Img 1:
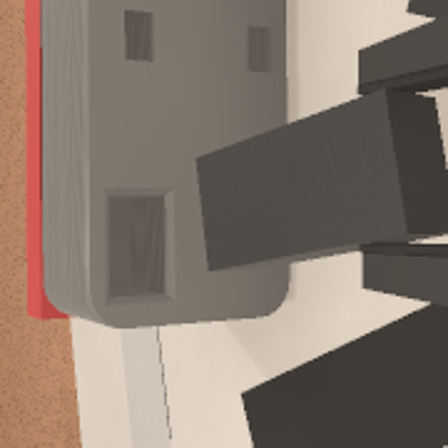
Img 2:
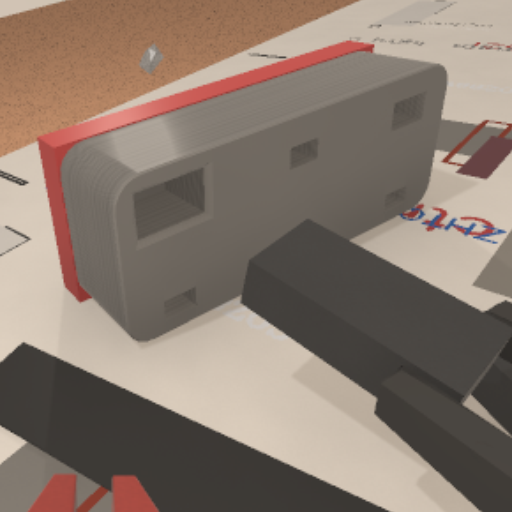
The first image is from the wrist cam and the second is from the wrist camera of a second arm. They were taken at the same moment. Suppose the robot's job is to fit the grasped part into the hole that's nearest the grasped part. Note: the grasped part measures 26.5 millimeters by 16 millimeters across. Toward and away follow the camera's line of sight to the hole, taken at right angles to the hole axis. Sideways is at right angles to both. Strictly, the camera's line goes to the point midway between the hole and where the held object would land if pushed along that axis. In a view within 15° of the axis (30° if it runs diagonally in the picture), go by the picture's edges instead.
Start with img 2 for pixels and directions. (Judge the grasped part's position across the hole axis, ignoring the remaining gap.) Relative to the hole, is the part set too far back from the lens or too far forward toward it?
Too far back from the lens, 10 mm.
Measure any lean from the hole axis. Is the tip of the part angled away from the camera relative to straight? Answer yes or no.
no
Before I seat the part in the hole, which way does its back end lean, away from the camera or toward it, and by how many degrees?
Away from the camera, by 14 degrees.
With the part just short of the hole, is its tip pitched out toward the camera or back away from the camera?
Out toward the camera
